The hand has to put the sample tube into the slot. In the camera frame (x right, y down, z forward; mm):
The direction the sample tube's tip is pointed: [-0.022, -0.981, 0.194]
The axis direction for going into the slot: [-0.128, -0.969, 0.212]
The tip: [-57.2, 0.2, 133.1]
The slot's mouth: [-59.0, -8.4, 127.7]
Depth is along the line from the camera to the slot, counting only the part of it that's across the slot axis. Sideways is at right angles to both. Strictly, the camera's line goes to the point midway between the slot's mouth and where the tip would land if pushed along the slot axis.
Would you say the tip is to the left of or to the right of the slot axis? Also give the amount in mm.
right, 3.5 mm

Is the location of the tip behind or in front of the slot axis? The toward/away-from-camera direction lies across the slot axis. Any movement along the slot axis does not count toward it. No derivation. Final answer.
behind

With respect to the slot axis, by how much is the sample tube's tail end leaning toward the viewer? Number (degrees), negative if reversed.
-3

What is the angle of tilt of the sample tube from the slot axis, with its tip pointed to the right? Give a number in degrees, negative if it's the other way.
5
